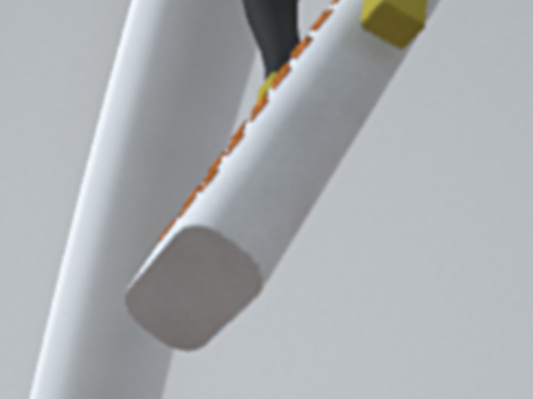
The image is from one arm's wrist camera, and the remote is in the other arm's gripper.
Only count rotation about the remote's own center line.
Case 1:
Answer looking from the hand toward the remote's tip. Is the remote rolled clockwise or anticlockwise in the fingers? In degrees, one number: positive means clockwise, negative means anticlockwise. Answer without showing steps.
+1.7
